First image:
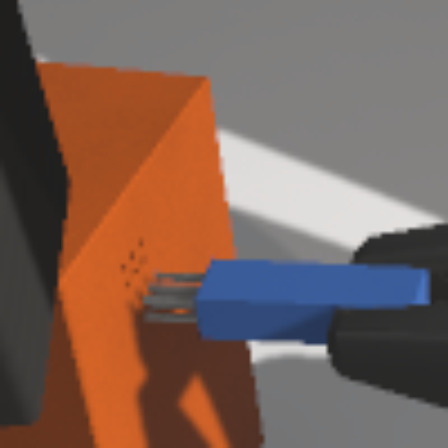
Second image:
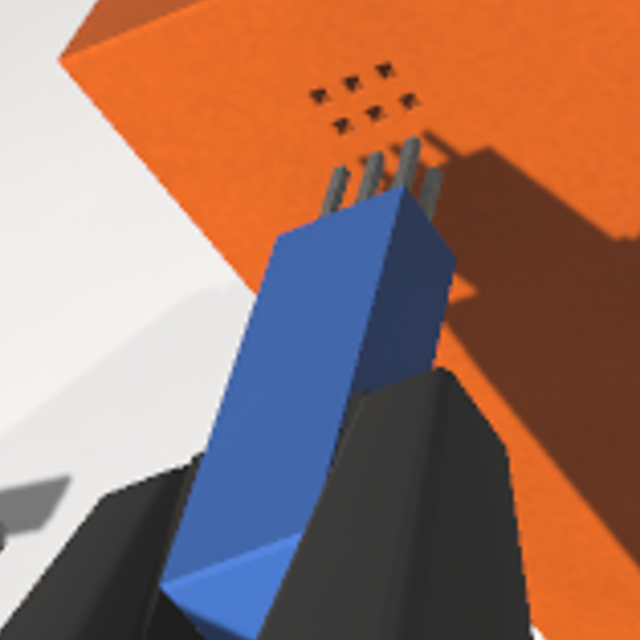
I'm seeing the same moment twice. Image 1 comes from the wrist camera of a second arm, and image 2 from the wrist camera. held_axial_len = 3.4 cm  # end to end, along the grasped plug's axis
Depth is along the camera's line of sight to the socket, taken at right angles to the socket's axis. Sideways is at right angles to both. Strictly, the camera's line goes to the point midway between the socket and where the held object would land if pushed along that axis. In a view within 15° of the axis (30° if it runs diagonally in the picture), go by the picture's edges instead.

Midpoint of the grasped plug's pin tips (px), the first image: (150, 296)
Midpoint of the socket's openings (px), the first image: (134, 265)
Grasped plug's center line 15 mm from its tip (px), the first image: (267, 301)
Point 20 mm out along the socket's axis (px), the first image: (284, 286)
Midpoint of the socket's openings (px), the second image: (364, 100)
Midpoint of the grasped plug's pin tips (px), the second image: (388, 171)
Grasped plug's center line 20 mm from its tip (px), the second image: (325, 396)
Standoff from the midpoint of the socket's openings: 1.7 mm
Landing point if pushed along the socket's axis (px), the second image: (396, 153)
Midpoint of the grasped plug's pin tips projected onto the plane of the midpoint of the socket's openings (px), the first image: (137, 294)

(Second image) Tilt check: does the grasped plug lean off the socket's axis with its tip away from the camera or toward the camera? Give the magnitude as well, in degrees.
6.8° away

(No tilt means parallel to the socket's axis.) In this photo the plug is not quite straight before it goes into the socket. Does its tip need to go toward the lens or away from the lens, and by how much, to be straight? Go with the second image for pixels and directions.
Toward the lens, 6.8°

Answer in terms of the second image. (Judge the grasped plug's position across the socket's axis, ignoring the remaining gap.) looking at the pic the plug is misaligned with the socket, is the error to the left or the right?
to the right

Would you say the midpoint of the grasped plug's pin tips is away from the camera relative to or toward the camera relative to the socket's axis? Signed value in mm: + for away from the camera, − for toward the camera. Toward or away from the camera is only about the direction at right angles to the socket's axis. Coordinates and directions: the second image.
3.0

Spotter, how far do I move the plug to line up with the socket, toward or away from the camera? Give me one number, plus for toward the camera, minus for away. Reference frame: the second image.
+3.0 mm

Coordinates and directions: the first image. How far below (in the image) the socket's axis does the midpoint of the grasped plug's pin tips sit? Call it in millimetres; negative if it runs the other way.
3.6

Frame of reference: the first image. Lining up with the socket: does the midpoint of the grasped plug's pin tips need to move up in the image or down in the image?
Up
